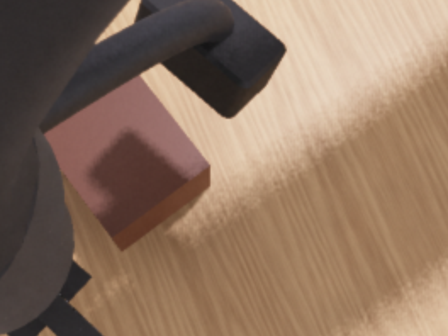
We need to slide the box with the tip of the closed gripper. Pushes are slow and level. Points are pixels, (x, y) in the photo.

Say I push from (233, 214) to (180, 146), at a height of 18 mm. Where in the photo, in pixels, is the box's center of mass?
(124, 158)

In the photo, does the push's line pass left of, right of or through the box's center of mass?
Right of it

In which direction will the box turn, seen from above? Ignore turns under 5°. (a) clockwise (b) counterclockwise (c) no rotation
b
